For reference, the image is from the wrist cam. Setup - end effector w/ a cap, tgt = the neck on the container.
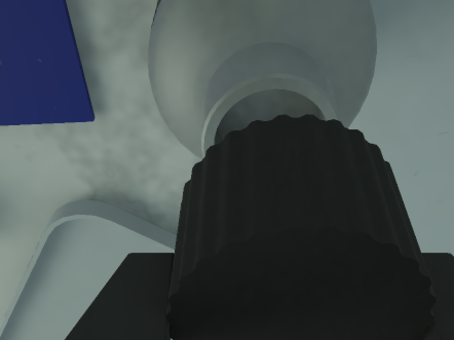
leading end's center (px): (286, 214)
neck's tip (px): (271, 146)
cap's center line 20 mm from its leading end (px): (294, 301)
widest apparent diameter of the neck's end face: 138 px
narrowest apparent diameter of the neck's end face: 121 px
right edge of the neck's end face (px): (339, 133)
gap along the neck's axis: 32.3 mm
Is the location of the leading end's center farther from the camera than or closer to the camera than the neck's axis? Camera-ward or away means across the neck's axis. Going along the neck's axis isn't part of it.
closer
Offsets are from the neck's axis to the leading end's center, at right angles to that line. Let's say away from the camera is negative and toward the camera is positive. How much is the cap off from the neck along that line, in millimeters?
+5.8 mm
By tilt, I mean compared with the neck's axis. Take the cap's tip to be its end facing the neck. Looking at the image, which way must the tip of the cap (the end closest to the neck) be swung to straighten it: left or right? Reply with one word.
left
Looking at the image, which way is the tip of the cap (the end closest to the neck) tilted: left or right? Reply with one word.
right
